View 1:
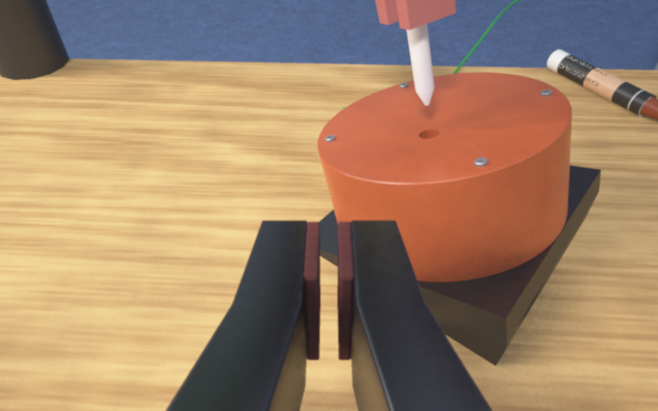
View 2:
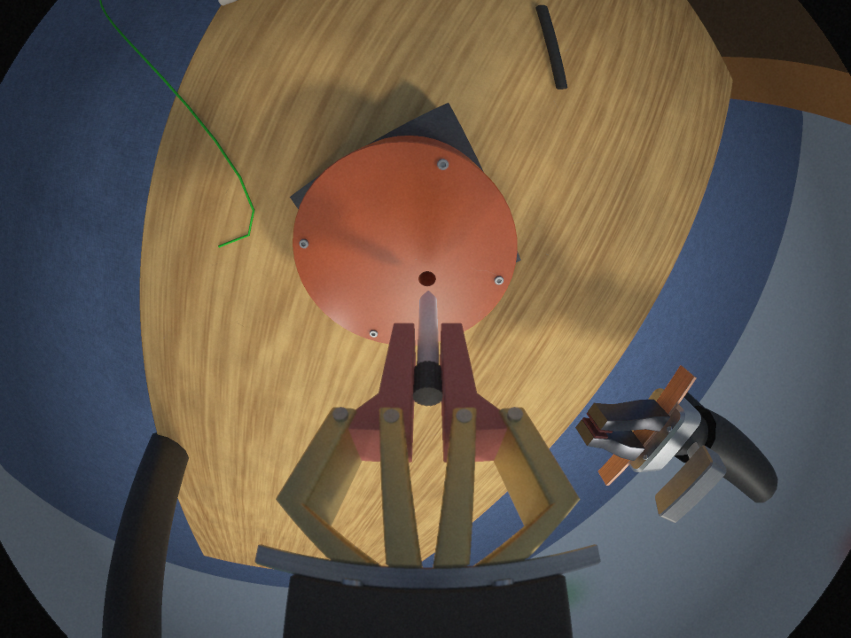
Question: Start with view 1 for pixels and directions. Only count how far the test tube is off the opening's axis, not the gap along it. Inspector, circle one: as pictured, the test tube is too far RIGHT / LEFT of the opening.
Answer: Right
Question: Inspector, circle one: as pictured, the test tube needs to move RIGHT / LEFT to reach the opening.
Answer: Left
